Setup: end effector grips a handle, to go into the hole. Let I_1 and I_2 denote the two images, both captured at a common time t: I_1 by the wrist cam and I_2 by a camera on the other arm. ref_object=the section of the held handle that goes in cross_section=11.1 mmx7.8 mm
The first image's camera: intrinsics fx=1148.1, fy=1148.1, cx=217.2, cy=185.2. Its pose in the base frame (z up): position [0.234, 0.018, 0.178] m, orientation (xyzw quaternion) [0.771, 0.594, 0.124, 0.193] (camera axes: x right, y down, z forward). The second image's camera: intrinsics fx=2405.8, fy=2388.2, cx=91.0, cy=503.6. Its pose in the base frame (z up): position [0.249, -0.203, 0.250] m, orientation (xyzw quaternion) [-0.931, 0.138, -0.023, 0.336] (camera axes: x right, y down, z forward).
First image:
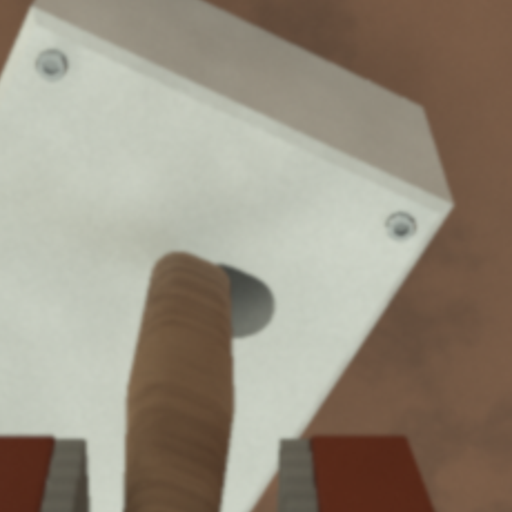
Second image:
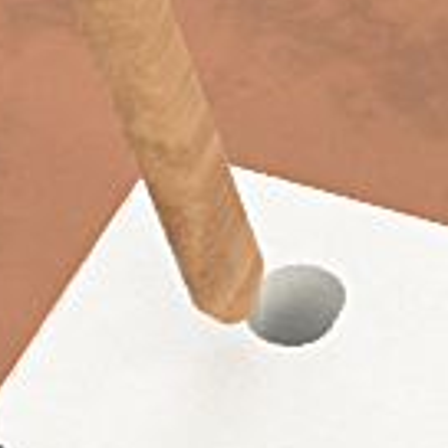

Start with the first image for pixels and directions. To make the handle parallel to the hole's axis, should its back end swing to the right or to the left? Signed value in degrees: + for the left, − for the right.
+1
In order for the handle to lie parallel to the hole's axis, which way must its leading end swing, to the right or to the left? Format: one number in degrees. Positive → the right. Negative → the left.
+1
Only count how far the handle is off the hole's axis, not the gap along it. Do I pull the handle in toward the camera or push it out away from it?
Push it out away from the camera, 7.0 mm.
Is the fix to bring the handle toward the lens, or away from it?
Away from the lens, 7.0 mm.
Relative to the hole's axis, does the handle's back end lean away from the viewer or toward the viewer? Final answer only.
toward
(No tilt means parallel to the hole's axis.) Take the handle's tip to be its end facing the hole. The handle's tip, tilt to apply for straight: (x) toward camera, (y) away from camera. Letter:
x
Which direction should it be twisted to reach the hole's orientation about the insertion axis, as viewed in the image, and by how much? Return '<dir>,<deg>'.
clockwise,3
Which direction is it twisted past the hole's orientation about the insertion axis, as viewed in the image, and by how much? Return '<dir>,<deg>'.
counterclockwise,3
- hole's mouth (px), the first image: [226, 301]
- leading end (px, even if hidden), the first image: [191, 275]
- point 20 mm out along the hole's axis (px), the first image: [221, 383]
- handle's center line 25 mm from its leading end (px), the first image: [186, 334]
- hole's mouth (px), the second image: [295, 304]
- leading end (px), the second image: [237, 304]
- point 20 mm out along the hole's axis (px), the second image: [298, 185]
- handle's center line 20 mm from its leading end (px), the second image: [190, 184]
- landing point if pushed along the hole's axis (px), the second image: [237, 335]
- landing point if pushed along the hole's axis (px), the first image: [193, 256]
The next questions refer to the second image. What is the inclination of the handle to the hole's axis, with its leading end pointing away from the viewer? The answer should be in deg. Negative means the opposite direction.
-1
